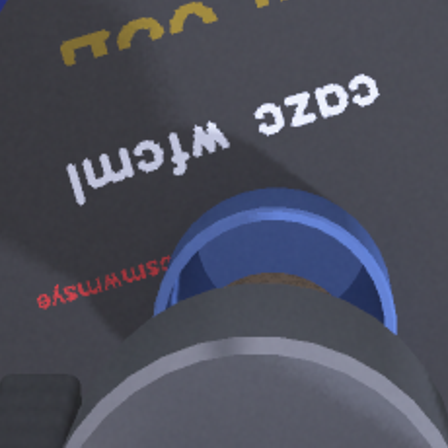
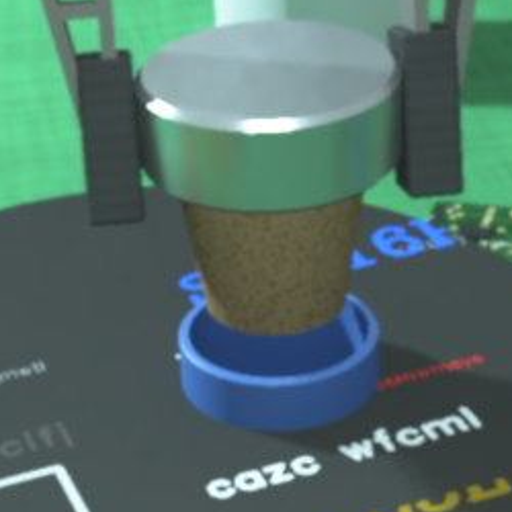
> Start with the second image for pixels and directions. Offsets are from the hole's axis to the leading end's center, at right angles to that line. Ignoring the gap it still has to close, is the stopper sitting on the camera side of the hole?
No
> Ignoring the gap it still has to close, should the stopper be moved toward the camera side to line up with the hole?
Yes
